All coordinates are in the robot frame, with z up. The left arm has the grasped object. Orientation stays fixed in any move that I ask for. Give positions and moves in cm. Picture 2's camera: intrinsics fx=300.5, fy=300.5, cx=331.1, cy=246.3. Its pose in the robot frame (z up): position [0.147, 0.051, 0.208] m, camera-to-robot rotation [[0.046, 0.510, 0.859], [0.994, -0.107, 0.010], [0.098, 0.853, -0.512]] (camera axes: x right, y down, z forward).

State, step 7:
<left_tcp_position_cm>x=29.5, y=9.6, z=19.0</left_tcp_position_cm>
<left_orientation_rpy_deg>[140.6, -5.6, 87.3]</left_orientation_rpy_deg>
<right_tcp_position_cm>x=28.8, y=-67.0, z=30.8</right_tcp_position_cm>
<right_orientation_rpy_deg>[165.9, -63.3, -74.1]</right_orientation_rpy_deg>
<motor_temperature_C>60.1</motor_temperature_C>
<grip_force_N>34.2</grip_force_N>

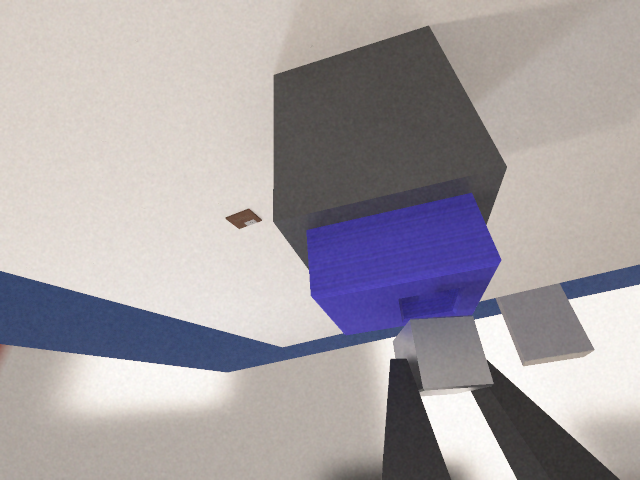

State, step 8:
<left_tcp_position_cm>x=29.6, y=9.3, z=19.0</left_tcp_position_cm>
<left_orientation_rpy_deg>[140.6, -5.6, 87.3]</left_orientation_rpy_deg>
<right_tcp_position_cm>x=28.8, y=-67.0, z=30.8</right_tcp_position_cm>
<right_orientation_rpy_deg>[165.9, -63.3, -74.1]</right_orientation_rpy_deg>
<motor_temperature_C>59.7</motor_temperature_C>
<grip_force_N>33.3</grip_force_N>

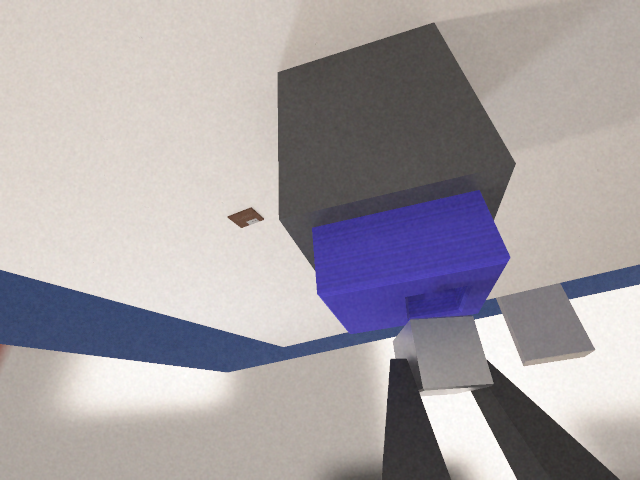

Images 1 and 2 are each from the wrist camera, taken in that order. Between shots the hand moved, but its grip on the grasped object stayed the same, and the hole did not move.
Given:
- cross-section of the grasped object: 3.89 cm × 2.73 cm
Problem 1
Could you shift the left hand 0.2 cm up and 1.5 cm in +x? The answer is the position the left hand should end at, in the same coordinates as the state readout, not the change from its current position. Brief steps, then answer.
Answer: Now at x=29.6, y=9.3, z=19.0
Move by x=1.5, y=0.0, z=0.2
x: 29.6 + 1.5 = 31.1
y: 9.3 + 0.0 = 9.3
z: 19.0 + 0.2 = 19.2
Final answer: x=31.1, y=9.3, z=19.2
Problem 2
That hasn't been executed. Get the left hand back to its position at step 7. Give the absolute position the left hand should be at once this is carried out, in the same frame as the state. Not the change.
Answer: x=29.5, y=9.6, z=19.0
